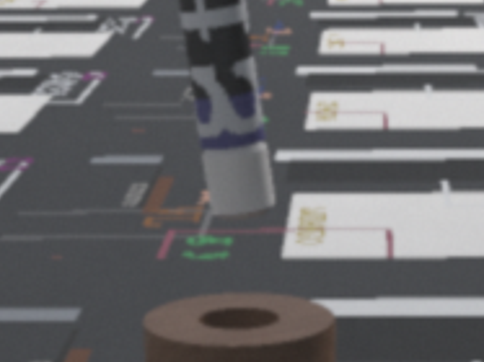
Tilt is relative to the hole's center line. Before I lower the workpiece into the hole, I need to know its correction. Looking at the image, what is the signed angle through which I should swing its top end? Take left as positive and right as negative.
-7°
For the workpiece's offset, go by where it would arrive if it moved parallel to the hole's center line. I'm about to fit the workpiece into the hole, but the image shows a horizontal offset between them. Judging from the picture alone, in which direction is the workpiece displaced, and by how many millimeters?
Right, 1.0 mm.
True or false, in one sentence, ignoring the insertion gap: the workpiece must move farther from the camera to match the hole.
False, it must not move farther from the camera.
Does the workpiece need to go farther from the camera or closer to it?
Closer to the camera, by 11.6 mm.
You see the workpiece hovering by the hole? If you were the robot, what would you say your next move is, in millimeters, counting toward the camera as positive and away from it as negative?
+11.6 mm
